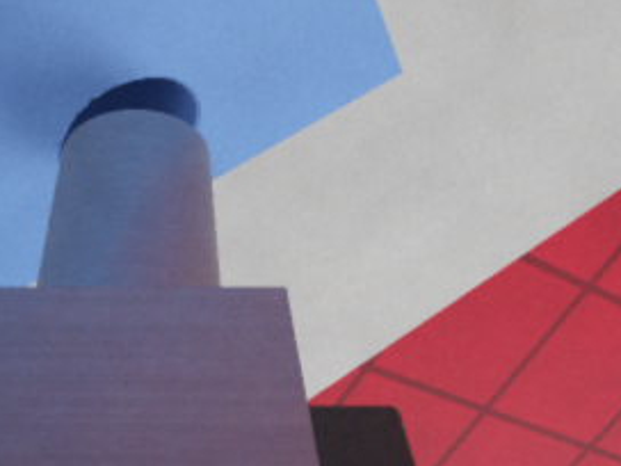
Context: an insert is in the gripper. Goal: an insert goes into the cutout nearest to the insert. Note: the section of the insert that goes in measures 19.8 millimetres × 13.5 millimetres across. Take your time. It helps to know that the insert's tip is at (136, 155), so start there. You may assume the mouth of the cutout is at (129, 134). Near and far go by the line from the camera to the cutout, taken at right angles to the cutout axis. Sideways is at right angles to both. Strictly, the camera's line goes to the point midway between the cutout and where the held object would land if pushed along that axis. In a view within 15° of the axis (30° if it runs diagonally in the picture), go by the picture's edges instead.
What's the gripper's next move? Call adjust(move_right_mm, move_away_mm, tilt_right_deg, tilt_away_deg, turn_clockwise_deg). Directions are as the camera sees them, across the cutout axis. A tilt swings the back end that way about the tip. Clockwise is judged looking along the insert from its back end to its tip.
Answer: adjust(0.4, 1.5, 10, 9, -27)

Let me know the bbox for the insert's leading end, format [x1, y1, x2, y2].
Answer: [71, 115, 200, 193]

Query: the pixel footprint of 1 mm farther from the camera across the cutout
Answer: 6.4

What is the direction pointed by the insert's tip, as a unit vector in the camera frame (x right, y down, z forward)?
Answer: [0.00, -0.57, 0.82]

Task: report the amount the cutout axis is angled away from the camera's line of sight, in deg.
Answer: 28.3 deg

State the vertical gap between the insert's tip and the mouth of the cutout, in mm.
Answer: 8.7 mm

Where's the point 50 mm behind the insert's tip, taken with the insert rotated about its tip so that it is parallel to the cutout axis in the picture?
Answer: (240, 381)

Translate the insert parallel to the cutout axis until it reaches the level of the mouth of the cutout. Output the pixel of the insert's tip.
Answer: (123, 126)
